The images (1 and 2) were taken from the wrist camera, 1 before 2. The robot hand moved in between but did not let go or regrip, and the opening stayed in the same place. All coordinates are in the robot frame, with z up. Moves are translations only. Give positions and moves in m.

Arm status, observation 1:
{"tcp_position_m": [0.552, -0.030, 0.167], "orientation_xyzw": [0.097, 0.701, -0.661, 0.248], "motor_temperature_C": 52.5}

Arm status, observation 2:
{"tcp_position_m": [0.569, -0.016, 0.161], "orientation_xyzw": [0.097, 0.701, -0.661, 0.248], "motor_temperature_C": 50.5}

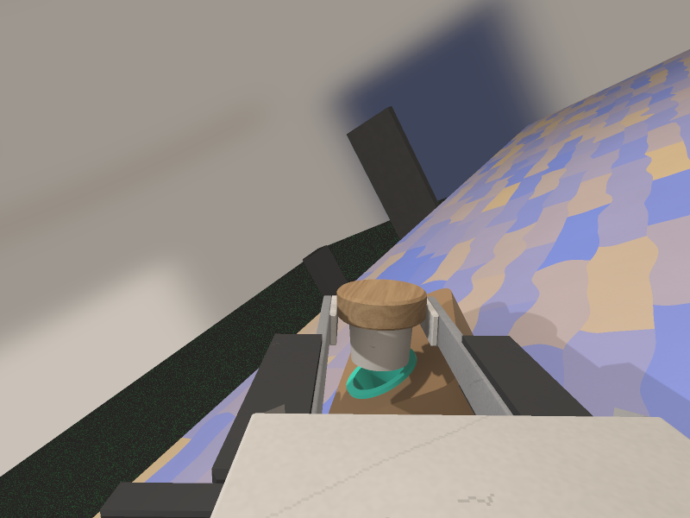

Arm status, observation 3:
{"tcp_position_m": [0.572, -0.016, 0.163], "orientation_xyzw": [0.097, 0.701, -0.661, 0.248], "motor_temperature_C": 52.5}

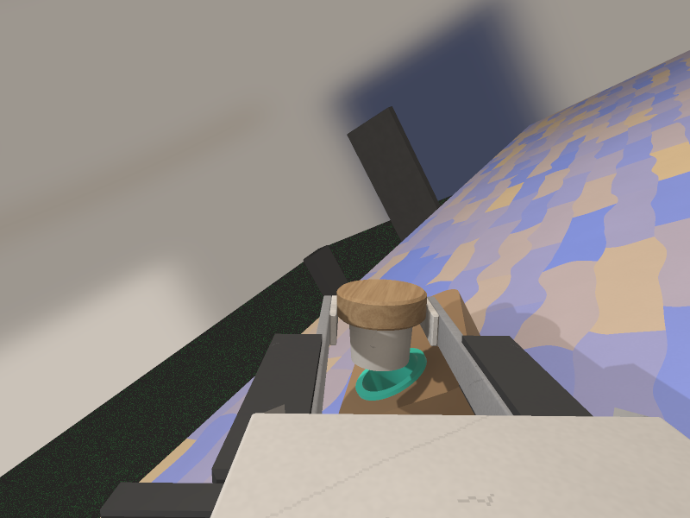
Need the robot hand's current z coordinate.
0.163 m
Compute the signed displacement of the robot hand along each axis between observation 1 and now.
[0.020, 0.014, -0.004]
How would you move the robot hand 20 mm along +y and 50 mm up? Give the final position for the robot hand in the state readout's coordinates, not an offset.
[0.572, 0.004, 0.213]
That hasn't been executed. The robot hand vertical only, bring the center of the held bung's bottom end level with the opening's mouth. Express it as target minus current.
[0.000, 0.000, -0.007]
